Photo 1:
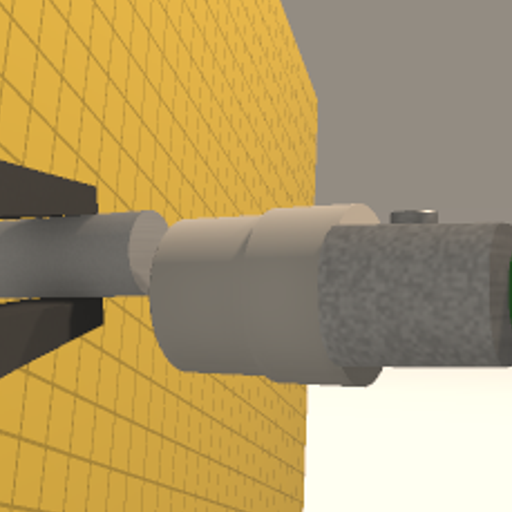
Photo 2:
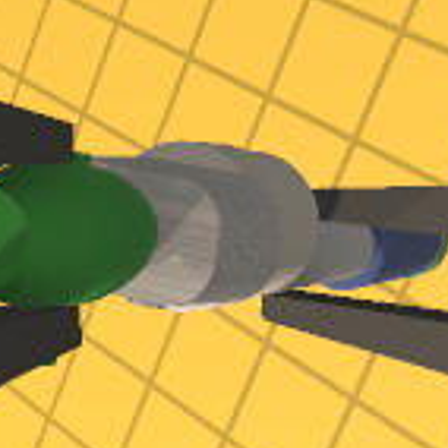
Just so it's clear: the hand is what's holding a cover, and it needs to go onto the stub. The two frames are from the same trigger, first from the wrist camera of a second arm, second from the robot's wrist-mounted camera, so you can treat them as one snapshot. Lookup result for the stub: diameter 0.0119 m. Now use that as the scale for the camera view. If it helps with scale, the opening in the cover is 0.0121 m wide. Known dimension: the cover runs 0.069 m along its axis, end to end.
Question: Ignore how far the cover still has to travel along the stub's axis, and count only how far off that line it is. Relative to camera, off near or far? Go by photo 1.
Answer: Near
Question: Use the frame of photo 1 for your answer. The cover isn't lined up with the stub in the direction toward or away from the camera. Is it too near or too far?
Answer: Too near
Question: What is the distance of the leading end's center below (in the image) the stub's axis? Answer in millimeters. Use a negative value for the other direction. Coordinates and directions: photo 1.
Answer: 5.8
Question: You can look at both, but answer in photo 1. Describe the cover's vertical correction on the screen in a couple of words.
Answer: Move it up
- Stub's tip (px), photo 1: [152, 253]
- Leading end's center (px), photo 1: [188, 295]
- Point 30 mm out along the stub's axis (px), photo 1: [365, 243]
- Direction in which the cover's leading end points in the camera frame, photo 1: [-0.80, 0.04, 0.60]
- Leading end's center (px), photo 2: [250, 222]
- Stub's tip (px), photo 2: [243, 257]
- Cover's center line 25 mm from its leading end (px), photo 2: [174, 227]
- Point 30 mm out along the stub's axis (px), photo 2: [152, 269]
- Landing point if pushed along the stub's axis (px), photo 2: [269, 221]
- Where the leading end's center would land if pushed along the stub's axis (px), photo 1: [141, 296]
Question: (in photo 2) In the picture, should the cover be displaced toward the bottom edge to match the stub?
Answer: Yes
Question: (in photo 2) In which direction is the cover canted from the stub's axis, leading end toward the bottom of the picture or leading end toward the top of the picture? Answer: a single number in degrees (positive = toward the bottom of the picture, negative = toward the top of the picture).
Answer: 1
